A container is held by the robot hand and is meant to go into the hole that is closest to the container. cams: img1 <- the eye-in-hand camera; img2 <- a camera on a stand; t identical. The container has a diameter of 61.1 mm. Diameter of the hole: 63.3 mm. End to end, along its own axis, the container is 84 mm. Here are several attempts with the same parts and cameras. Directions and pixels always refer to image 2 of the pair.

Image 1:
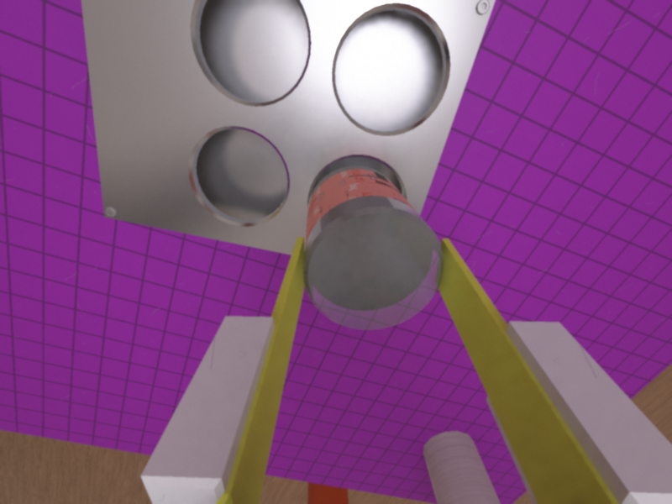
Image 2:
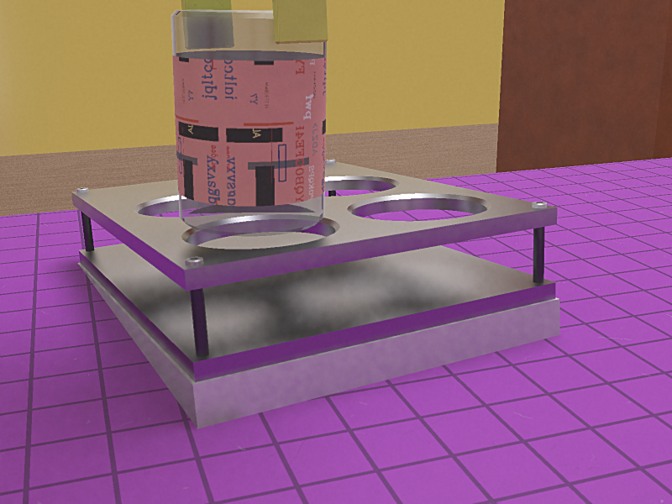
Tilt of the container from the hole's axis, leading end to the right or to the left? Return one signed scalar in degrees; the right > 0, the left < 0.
-3.2

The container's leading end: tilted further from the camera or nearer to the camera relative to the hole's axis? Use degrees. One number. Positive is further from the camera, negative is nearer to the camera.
3.7

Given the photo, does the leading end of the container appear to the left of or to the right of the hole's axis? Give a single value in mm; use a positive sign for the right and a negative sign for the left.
-3.3
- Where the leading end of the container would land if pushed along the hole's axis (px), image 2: (253, 230)

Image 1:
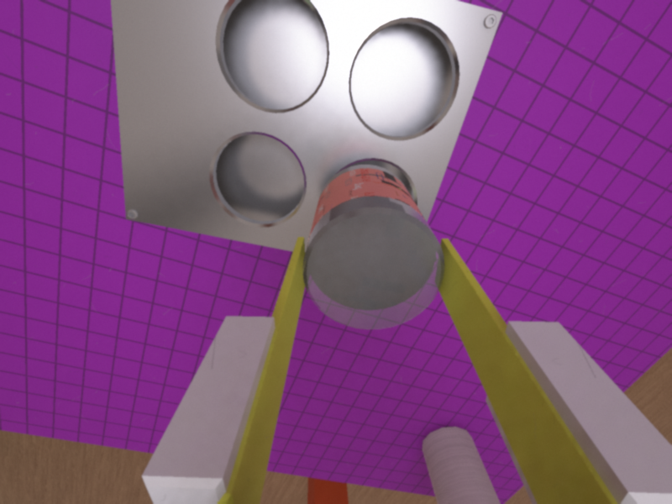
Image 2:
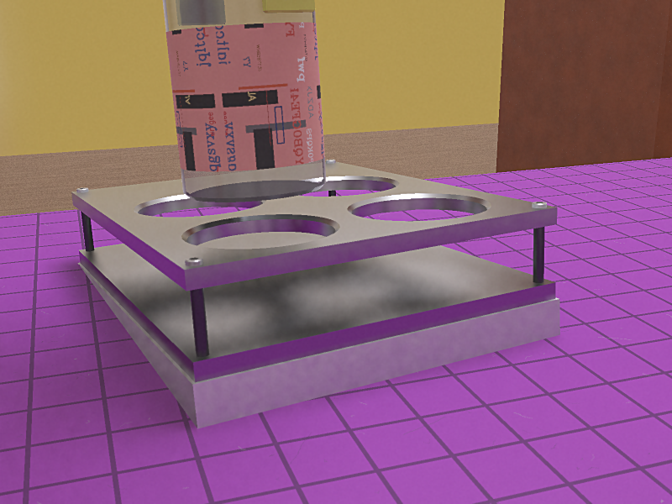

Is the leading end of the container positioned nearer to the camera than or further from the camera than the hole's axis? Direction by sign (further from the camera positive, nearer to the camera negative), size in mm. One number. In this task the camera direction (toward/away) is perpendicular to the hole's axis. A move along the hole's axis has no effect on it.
6.2

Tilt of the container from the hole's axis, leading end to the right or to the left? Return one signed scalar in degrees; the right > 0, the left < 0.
0.9

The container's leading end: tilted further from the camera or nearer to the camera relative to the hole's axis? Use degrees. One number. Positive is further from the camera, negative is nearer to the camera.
-0.8

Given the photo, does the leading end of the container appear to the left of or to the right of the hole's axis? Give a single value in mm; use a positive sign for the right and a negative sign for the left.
-1.2
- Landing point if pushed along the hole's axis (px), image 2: (258, 227)

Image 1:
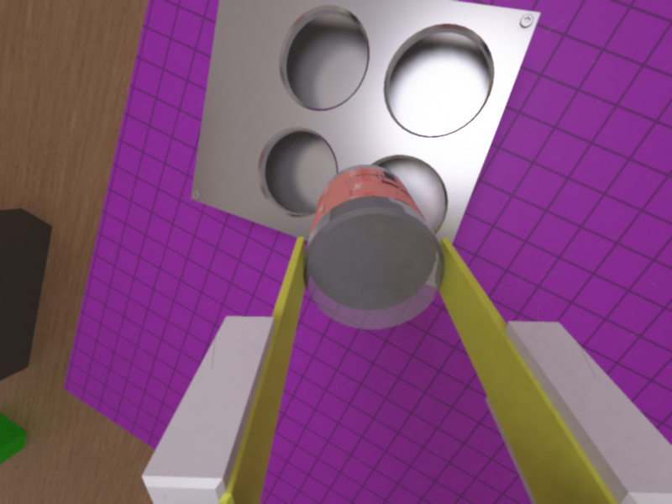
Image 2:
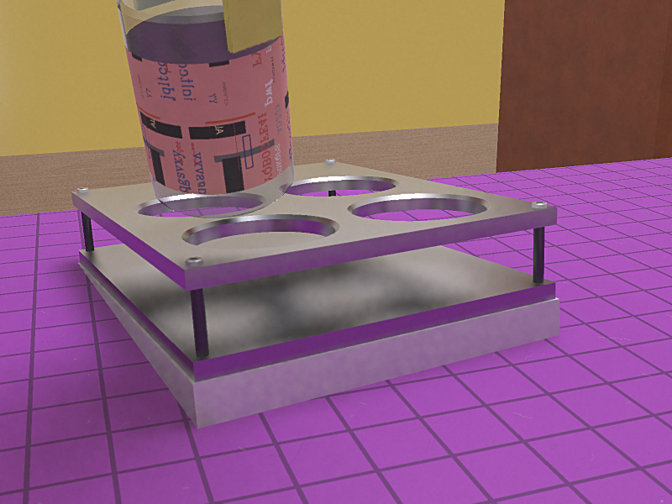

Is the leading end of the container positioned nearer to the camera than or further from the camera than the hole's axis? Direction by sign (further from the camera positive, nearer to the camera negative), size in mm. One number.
13.7

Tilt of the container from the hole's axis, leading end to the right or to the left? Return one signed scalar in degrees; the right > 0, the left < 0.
2.3

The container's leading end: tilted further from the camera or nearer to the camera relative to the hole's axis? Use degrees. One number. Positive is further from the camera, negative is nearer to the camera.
21.9

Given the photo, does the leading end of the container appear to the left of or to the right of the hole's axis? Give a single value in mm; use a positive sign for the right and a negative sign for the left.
-14.0
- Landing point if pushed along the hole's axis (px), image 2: (228, 225)
